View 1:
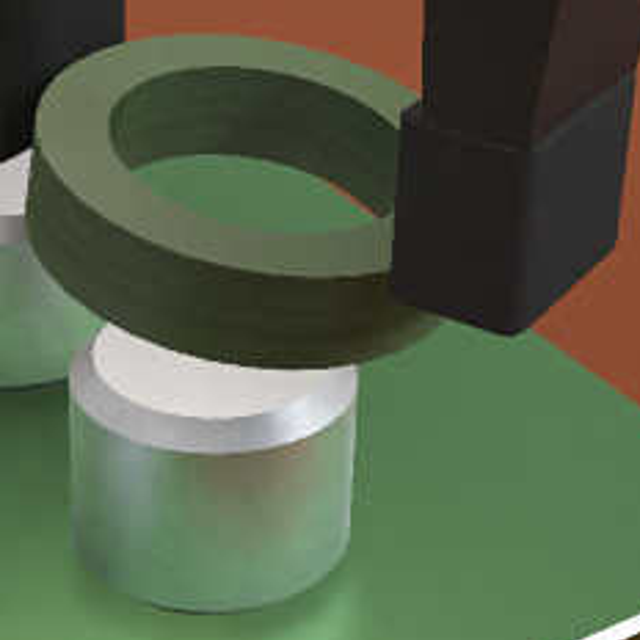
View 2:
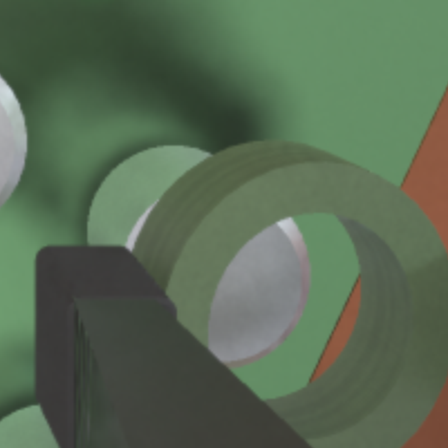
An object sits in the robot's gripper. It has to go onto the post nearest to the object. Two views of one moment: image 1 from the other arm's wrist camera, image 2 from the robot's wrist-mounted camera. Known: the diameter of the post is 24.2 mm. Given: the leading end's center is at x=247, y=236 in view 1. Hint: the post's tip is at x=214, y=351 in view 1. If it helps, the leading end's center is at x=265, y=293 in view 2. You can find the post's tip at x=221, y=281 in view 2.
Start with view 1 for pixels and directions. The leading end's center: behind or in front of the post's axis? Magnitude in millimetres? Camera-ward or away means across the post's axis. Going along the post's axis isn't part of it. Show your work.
View 1: leading end at x=247, y=236, post at x=214, y=351
View 2: leading end at x=265, y=293, post at x=221, y=281
Let g be the gap along the axis, d the offset away from view 1's camera, and s the offset to the right in view 1
s ≈ 2.5 mm
In view 1 it looks 9.5 mm out along the axis: 0.86 g + 0.52 d = 9.5
In view 2 it looks 4.0 mm out along the axis: 0.49 g - 0.86 d + 0.16 s = 4.0
Solving: g = 10.1 mm, d = 1.6 mm
=> 1.6 mm behind
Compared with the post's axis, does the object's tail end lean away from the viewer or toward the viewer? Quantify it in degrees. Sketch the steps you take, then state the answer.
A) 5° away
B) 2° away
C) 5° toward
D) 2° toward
If it were straight, the object would be seen about 62° from end-on
It's seen about 57° from end-on
Its tail end leans 62 - 57 = 5° toward the viewer, so its leading end points away from the viewer
=> C
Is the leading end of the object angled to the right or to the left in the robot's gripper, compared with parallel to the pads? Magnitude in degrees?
10° left
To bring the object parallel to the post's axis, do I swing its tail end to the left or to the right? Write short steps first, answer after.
Leading end at x=247, y=236
10 mm back along its center line: x=267, y=132
If it were straight, that would be at x=250, y=125
The difference has a component of 17.4 px to the right
At about 12.6 px/mm, that's 17.4 / 12.6 = 1.4 mm
Its tail end leans asin(1.4 / 10) = 8° that way, so its leading end points to the left
=> left
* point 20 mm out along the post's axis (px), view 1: x=218, y=134
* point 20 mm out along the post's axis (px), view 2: x=292, y=355
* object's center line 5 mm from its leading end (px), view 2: x=291, y=311
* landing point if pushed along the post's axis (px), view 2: x=231, y=260
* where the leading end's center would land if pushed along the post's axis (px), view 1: x=244, y=342
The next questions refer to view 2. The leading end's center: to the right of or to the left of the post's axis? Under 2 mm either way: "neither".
neither
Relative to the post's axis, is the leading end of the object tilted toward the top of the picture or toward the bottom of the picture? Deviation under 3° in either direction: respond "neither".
neither
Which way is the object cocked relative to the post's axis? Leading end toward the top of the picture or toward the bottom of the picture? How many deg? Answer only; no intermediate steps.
0°
